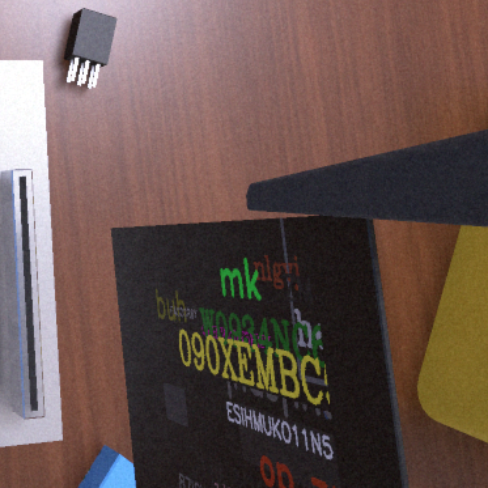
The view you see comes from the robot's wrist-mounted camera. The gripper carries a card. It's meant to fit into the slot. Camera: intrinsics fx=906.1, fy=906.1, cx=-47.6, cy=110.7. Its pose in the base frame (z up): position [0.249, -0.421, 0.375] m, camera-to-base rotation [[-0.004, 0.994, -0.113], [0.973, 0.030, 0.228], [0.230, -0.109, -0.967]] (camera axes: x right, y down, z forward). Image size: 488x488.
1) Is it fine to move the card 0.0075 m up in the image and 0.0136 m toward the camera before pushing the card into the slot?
No. Tilt the card's back end 3° away from the camera, pivoting on its tip. Then make that move, and guide it straight in.
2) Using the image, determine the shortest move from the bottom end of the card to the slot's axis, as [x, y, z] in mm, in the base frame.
[-11.4, -10.6, 0.0]
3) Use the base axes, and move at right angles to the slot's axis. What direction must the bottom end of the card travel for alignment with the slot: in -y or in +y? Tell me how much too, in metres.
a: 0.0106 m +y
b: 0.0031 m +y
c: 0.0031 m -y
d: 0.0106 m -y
d
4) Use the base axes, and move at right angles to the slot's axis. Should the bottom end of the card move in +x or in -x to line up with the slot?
-x
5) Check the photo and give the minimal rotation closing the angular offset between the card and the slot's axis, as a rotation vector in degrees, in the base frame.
[-3, 2, 0]
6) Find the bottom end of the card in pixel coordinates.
(125, 360)
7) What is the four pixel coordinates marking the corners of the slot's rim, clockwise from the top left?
(18, 178), (26, 178), (37, 408), (30, 408)
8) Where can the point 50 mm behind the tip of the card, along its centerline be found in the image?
(245, 400)
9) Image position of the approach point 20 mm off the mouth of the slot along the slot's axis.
(57, 299)
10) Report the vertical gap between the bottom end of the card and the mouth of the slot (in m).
0.0312 m
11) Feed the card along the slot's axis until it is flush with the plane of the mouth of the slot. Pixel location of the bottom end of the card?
(71, 339)
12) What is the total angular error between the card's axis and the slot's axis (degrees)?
4°
